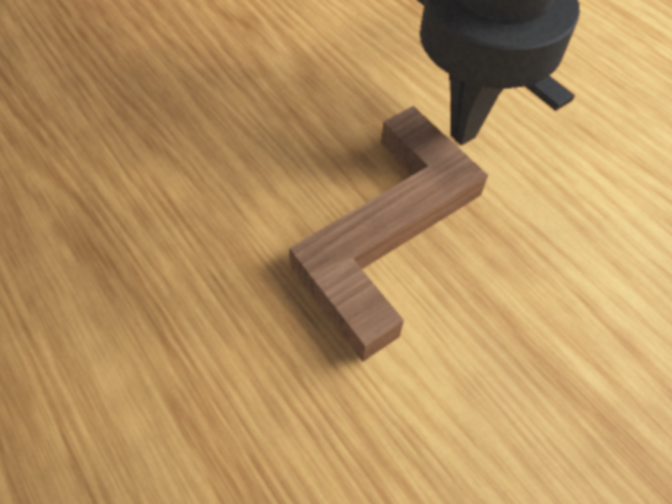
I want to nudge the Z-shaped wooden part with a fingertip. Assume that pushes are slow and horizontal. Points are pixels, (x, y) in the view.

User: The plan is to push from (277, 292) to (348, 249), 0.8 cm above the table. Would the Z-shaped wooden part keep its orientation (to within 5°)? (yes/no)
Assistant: yes
